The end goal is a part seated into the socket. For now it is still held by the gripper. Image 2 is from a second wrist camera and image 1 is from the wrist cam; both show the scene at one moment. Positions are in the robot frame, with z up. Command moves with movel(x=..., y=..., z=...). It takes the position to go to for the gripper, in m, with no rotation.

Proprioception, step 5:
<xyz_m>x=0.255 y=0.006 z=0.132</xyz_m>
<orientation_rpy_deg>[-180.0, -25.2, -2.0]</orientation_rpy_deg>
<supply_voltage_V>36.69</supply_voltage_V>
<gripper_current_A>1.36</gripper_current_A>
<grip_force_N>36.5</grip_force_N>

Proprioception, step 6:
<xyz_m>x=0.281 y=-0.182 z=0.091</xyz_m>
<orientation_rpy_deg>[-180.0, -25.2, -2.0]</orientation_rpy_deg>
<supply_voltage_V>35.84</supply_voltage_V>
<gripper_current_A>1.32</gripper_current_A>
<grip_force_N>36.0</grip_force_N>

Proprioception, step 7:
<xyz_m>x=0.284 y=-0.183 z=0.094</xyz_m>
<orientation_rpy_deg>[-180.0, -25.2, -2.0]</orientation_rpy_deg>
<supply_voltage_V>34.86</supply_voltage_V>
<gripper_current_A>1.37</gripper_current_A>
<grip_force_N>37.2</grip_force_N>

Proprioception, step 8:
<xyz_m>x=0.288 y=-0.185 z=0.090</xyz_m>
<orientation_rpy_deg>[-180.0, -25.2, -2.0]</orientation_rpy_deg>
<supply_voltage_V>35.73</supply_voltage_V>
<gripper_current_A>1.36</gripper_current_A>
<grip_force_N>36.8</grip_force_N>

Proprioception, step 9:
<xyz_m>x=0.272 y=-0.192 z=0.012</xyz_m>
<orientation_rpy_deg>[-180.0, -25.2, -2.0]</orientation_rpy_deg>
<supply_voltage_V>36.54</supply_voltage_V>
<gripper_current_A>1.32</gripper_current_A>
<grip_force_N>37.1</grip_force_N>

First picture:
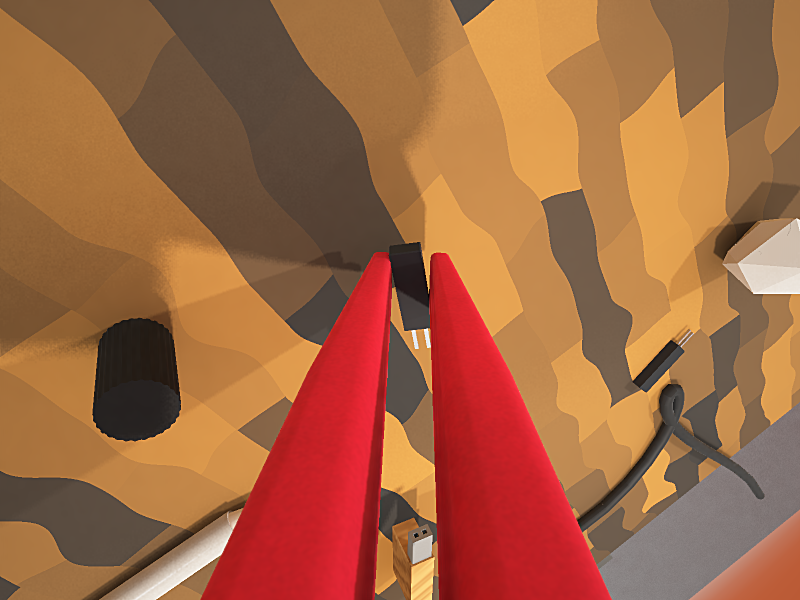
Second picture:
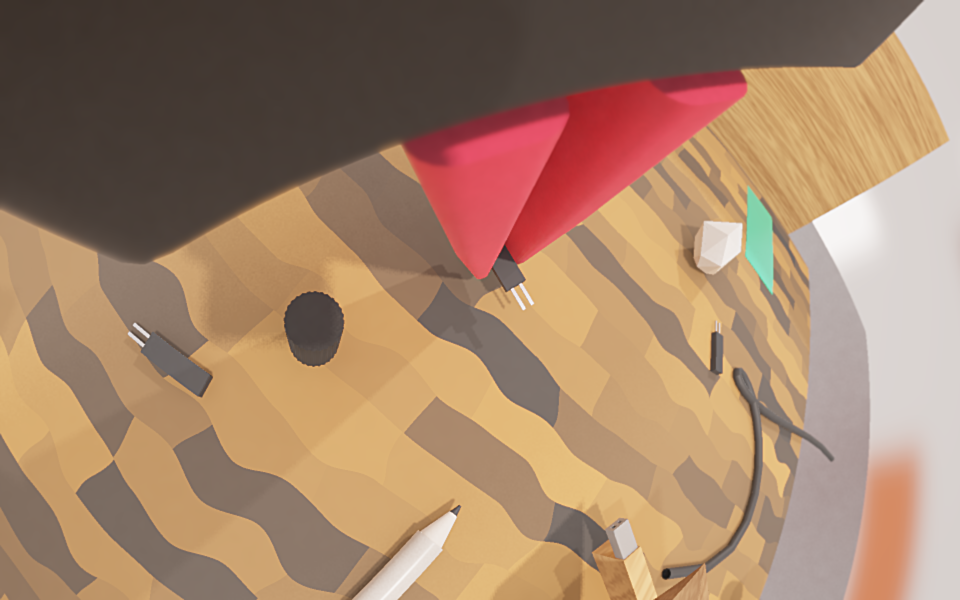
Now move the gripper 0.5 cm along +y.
movel(x=0.272, y=-0.187, z=0.012)
